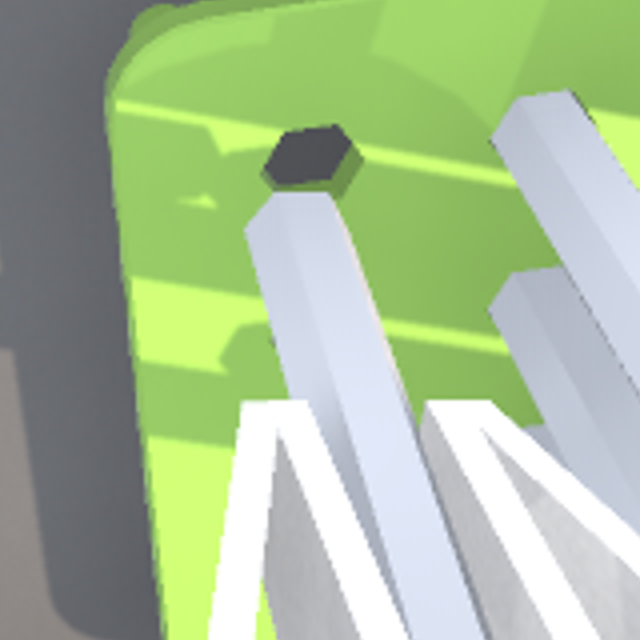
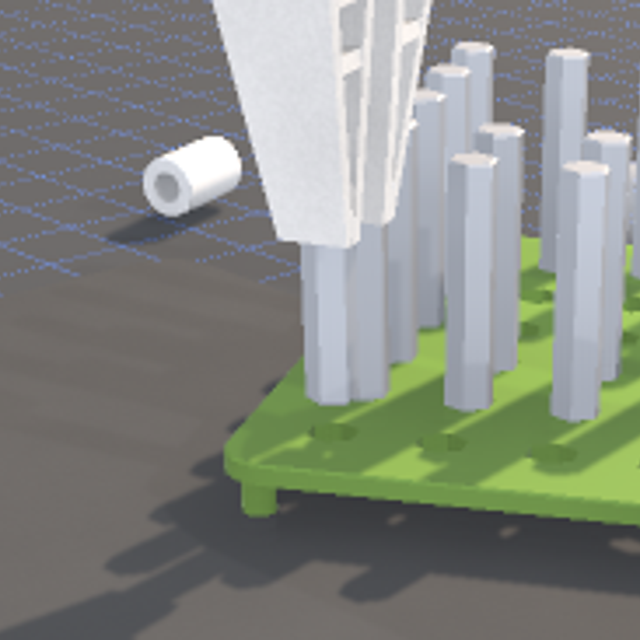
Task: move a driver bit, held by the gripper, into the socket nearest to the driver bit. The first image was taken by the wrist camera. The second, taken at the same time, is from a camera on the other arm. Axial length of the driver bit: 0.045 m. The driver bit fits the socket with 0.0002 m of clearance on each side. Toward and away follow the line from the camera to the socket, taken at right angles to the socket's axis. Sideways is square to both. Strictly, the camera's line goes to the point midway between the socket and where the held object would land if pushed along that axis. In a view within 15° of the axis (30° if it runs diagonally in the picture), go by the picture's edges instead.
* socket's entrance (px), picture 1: [312, 166]
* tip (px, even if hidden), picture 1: [295, 225]
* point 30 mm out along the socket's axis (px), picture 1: [419, 419]
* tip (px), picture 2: [332, 397]
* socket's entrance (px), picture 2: [333, 432]
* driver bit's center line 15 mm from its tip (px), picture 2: [329, 295]
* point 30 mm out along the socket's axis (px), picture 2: [330, 225]
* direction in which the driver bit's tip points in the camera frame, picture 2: [0.00, 0.84, 0.55]
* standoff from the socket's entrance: 6.2 mm
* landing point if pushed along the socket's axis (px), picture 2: [333, 439]
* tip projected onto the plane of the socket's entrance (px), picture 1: [277, 180]

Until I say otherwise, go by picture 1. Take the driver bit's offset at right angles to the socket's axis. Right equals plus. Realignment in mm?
2.8 mm

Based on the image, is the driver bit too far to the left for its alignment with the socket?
Yes

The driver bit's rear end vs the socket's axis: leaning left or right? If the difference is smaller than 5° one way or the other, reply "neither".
neither

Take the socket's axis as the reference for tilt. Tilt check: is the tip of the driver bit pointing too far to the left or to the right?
right

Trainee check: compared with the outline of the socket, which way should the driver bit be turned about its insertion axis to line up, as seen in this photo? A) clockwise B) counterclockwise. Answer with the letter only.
B

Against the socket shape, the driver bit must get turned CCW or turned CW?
CCW

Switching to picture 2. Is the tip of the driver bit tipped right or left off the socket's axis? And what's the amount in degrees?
1° right

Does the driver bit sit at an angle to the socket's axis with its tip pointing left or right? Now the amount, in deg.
1° right

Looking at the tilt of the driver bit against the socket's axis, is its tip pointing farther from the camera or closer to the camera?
farther

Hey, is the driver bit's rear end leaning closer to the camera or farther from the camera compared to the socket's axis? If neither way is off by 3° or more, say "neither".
neither
